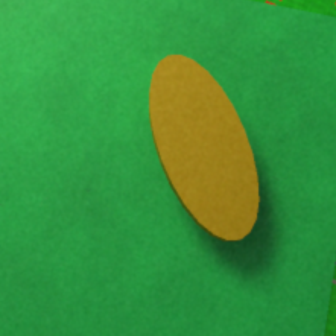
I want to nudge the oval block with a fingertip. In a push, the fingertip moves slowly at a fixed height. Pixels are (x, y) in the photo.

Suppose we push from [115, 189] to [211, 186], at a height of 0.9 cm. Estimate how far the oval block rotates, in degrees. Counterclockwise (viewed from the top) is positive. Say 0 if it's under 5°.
27
